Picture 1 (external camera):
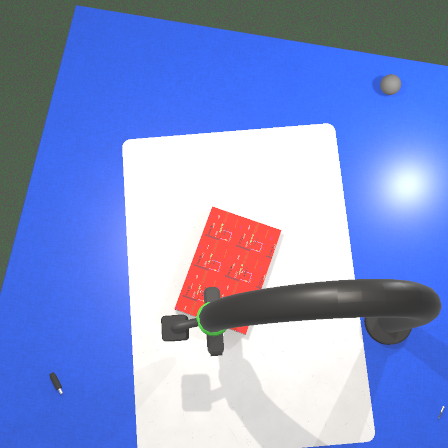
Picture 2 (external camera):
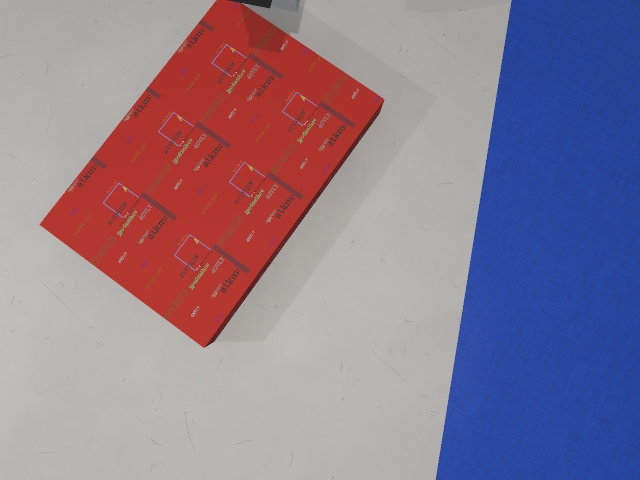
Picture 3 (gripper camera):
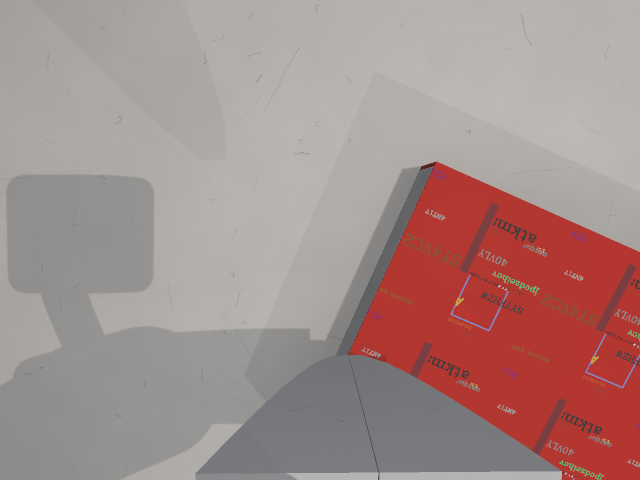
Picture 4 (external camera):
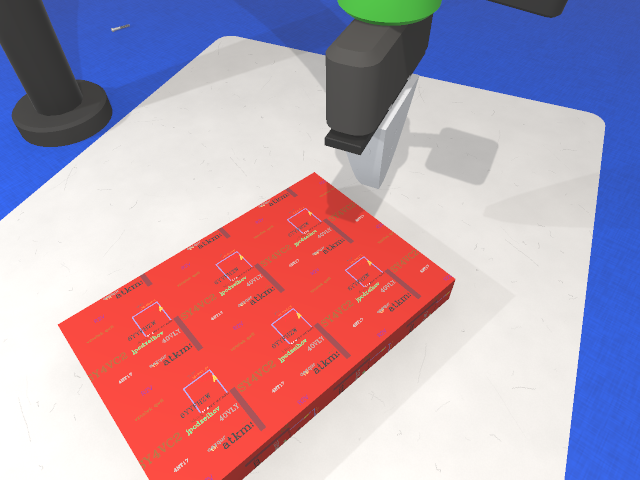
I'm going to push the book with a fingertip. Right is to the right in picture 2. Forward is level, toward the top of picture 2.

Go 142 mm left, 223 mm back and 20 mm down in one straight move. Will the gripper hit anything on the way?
No
